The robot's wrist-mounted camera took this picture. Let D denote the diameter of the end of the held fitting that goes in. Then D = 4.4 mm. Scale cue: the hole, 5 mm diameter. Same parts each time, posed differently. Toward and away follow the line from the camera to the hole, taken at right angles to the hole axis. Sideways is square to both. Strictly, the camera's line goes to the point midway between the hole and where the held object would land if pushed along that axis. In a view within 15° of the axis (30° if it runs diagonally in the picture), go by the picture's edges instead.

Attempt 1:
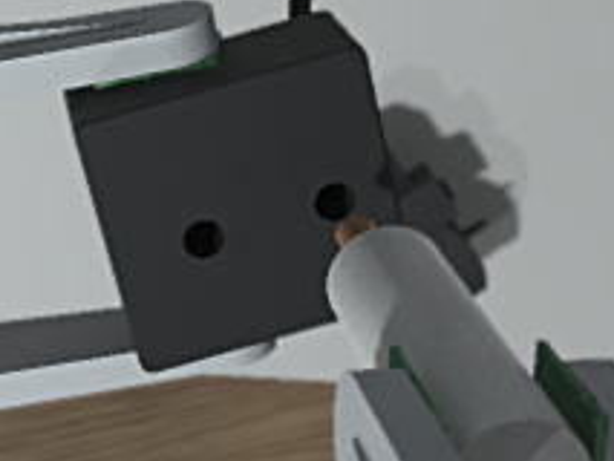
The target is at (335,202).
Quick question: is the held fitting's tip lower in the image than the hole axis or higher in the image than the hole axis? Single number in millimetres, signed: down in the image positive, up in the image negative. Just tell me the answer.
0
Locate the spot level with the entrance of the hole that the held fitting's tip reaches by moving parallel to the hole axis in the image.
(335,202)

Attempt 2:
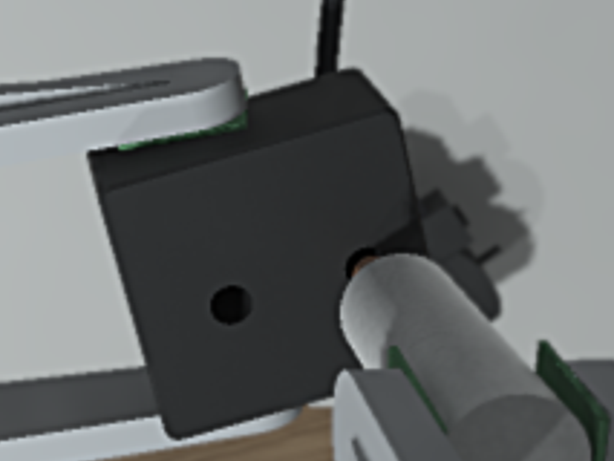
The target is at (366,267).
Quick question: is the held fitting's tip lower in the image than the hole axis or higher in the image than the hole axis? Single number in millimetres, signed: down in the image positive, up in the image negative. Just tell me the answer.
0
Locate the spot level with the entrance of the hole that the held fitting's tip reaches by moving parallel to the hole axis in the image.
(367,267)

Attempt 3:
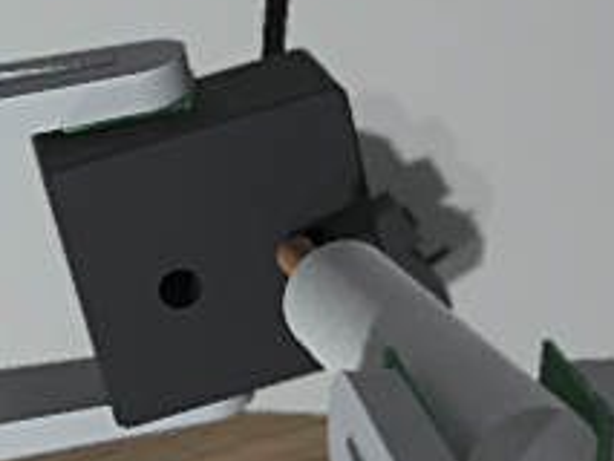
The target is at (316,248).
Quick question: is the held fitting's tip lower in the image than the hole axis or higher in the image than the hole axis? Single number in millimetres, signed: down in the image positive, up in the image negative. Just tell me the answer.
0
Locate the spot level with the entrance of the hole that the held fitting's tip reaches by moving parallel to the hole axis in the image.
(291,250)

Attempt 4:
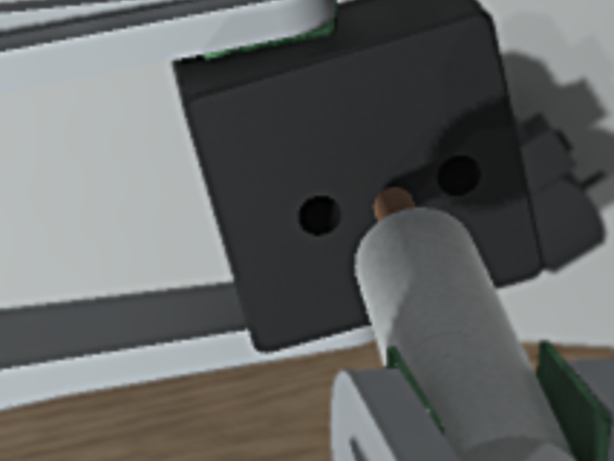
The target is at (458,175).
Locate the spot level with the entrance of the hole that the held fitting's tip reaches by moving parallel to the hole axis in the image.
(390,198)

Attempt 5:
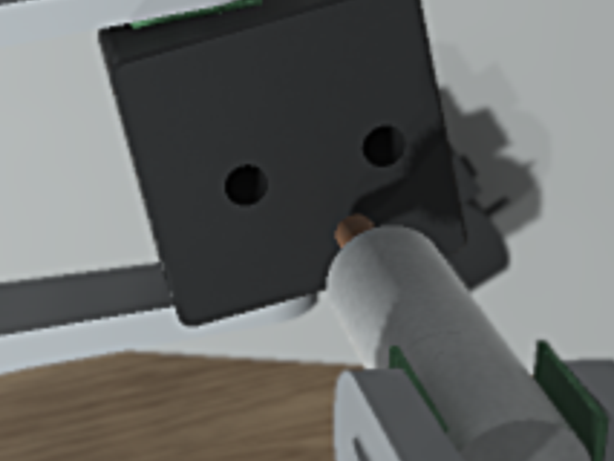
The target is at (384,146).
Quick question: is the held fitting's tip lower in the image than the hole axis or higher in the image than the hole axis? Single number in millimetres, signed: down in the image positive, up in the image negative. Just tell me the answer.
9
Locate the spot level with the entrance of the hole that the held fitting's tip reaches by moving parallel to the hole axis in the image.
(347,221)

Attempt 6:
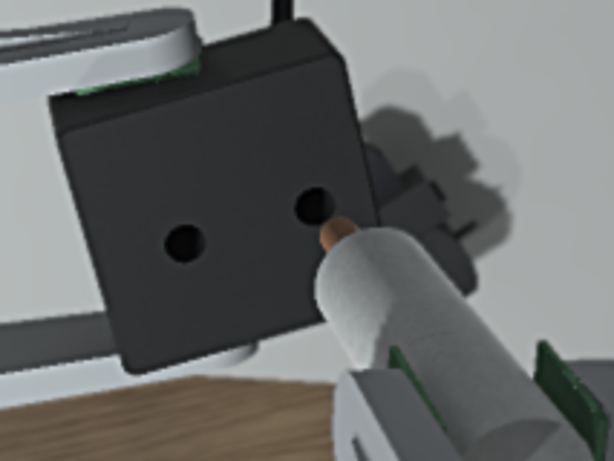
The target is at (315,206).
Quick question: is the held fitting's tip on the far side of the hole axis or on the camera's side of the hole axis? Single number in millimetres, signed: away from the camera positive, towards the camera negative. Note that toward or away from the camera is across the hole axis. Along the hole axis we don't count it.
-1
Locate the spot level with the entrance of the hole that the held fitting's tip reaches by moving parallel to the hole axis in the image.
(315,197)

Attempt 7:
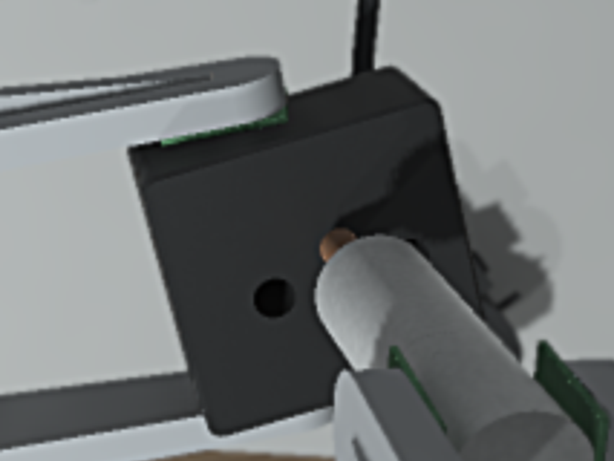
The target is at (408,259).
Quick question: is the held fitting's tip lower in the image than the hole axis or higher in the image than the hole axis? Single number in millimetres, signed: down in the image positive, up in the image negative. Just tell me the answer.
-3
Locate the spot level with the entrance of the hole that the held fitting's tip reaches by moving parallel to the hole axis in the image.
(333,238)

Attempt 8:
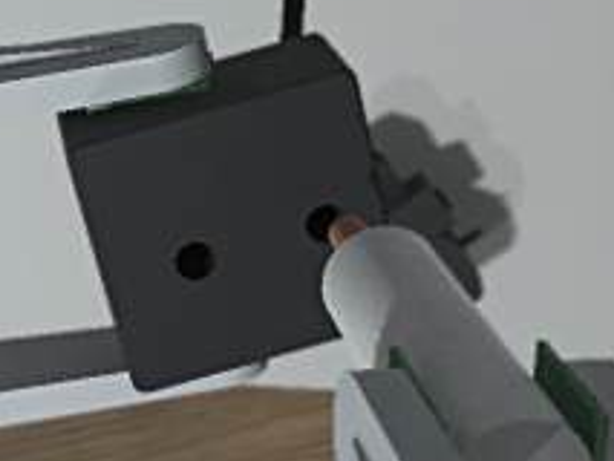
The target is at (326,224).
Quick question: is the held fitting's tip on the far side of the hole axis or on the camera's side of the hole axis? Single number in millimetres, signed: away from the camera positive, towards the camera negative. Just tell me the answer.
-2
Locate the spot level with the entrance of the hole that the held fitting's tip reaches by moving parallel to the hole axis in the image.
(328,201)
